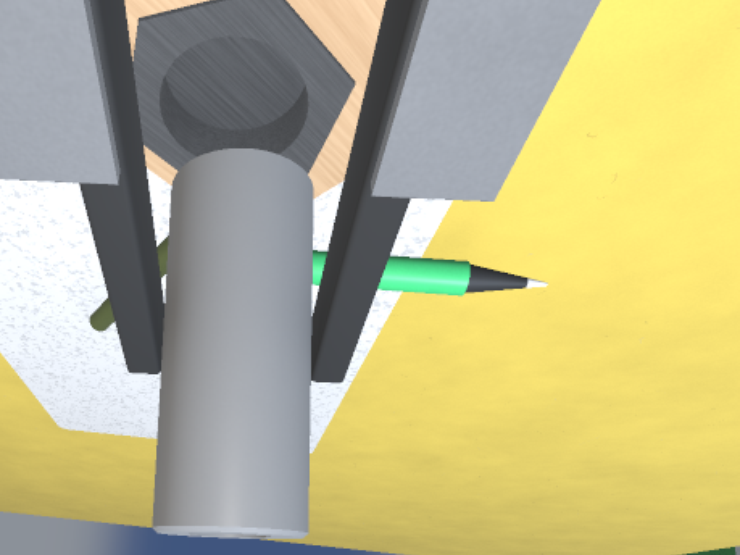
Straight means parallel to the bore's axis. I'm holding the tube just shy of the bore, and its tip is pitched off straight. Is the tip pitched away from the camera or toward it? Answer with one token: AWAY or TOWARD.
TOWARD

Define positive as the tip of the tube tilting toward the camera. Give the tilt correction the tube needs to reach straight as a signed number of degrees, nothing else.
-9

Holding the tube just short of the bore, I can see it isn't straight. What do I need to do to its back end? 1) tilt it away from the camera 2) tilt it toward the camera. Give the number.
2

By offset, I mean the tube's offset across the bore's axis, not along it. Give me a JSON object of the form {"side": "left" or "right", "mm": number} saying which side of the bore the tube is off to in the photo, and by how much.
{"side": "right", "mm": 3}

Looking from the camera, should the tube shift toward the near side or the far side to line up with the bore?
Near side
